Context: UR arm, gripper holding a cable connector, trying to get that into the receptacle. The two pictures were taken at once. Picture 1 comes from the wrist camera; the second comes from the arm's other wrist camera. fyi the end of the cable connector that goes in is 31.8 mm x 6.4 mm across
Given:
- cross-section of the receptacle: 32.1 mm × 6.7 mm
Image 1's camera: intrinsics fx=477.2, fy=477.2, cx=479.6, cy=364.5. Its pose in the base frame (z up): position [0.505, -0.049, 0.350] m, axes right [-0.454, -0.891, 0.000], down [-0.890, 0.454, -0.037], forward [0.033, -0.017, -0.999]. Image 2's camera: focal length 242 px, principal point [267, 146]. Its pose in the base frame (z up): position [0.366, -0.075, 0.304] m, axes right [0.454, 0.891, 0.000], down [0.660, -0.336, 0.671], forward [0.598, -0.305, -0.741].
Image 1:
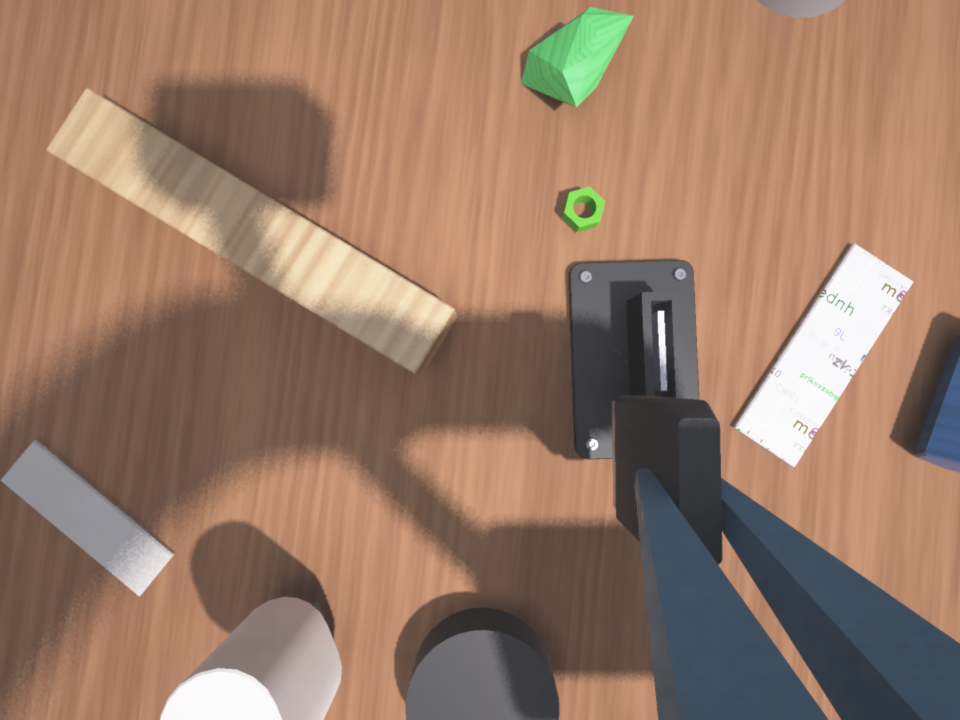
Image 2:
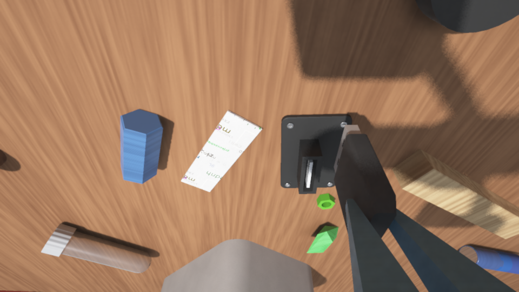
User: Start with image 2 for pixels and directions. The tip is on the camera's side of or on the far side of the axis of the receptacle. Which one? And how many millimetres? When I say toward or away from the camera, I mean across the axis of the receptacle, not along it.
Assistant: 25.3 mm to the camera's side
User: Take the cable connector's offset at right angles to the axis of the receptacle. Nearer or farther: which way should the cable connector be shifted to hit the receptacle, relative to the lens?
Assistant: Farther
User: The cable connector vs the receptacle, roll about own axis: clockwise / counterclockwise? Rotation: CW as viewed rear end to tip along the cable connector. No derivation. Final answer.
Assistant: clockwise
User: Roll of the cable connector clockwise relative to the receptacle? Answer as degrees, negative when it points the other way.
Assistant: 2
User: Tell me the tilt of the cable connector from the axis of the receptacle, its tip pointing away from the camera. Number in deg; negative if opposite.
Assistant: 0
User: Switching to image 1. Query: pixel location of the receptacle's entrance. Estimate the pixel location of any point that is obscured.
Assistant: [663, 350]
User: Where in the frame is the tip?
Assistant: [622, 453]
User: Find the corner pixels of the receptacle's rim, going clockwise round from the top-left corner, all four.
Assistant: [650, 300], [671, 300], [676, 400], [655, 401]
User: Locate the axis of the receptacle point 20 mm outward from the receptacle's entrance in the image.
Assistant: [691, 345]
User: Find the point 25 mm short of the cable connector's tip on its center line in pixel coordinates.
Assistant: [652, 467]
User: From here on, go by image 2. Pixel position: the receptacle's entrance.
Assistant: [309, 176]
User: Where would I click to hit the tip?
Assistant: [344, 147]
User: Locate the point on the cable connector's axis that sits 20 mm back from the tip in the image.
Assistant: [354, 174]
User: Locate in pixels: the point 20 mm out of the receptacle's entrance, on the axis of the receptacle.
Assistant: [314, 202]
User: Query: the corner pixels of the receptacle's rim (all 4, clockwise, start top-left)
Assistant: [306, 159], [317, 159], [312, 191], [303, 191]
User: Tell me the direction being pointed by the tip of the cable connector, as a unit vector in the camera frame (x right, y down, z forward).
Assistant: [0.00, -0.67, 0.74]
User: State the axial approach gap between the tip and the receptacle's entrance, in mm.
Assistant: 5.6
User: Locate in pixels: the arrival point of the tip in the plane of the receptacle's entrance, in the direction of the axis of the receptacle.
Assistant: [342, 140]
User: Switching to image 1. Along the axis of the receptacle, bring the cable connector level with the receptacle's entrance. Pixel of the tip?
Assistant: [617, 450]
